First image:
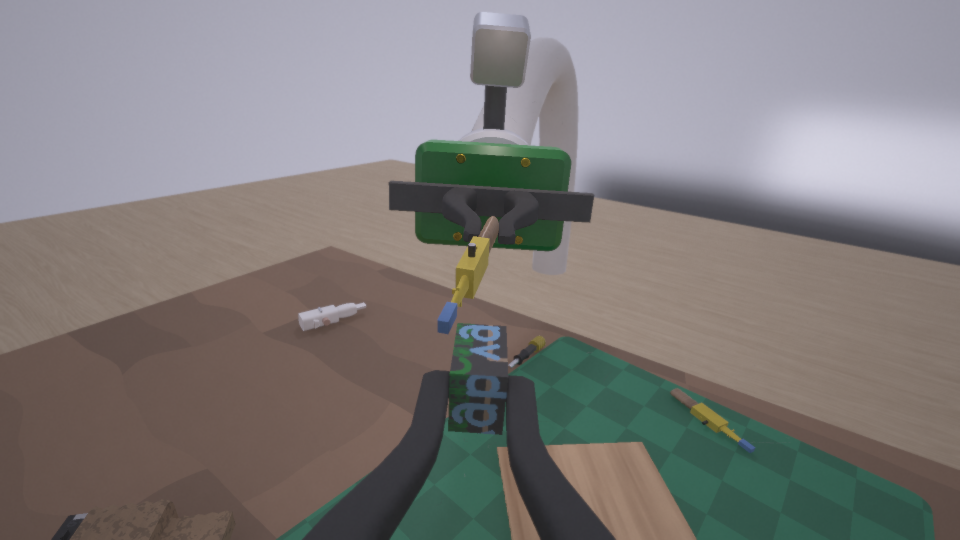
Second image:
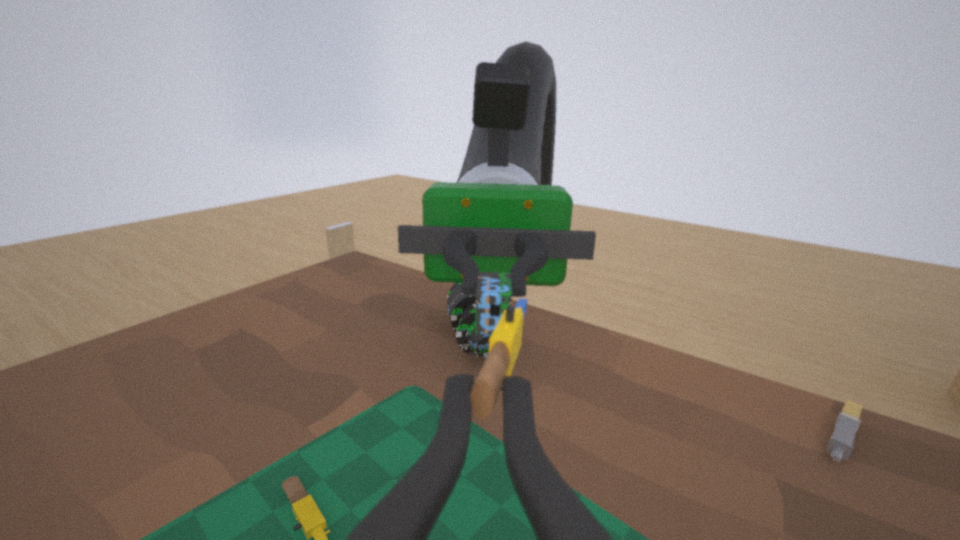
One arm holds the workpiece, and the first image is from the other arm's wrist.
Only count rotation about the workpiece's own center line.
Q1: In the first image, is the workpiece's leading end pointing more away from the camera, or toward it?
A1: toward

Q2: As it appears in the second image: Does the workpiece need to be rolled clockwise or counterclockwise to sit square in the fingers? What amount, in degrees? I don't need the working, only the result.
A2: counterclockwise, 1°

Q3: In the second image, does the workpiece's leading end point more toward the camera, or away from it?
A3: away
